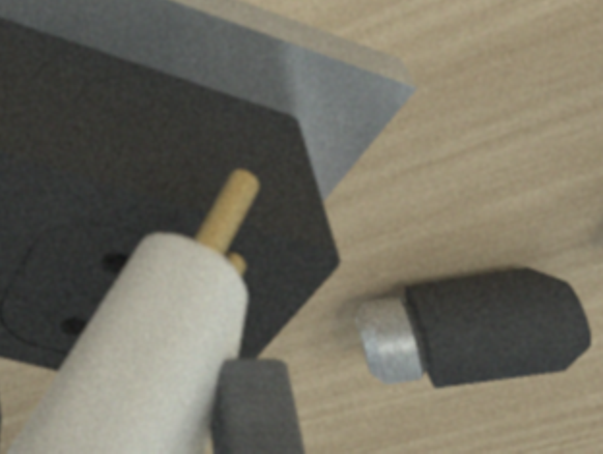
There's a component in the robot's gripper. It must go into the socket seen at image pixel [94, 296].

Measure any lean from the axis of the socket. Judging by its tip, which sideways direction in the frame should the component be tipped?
Left
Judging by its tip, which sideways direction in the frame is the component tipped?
Right
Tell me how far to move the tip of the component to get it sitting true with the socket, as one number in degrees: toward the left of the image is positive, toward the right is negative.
29°
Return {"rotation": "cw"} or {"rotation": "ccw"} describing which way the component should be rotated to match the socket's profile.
{"rotation": "cw"}
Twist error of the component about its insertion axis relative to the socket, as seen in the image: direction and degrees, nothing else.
counterclockwise 22°
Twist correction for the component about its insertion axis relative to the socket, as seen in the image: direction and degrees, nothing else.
clockwise 22°
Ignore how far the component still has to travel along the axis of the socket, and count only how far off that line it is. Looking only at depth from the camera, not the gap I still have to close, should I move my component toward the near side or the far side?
Toward the far side.
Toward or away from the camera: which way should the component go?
Away from the camera
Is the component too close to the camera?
Yes.
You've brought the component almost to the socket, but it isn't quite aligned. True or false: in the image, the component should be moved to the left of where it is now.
True
